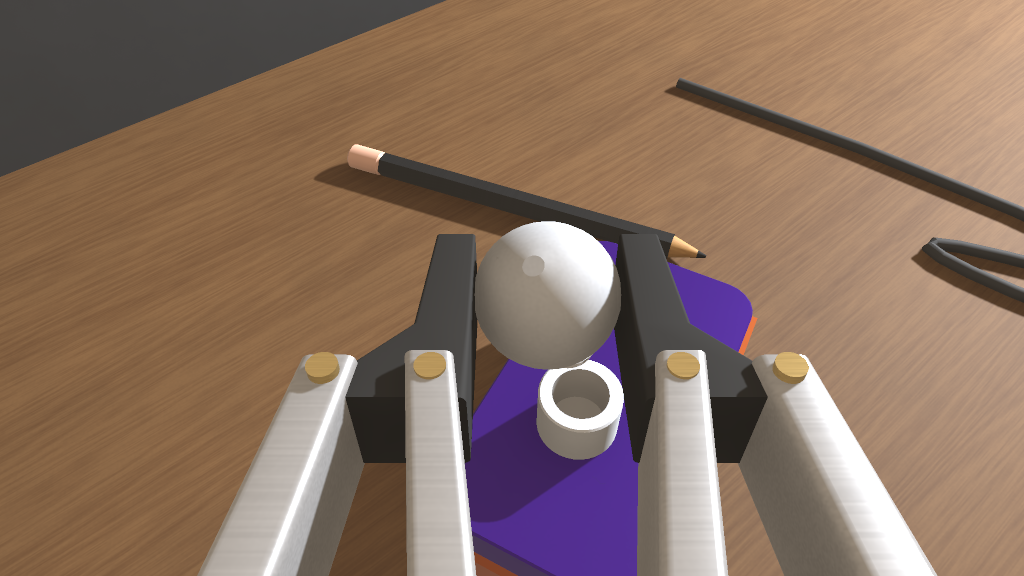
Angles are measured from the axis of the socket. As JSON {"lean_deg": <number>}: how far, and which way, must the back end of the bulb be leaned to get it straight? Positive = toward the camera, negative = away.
{"lean_deg": -19}
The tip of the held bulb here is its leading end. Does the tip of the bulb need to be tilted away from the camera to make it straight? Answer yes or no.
no
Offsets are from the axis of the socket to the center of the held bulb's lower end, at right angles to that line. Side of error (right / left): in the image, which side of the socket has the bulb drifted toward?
Left
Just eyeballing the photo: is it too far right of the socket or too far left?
It's too far left.
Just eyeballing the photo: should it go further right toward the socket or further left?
It should go further right.
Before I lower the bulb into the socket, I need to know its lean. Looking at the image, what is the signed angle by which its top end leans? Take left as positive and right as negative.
9°
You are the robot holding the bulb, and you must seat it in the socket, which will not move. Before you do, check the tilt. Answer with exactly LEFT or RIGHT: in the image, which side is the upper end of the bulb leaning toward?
LEFT
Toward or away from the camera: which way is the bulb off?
Away from the camera
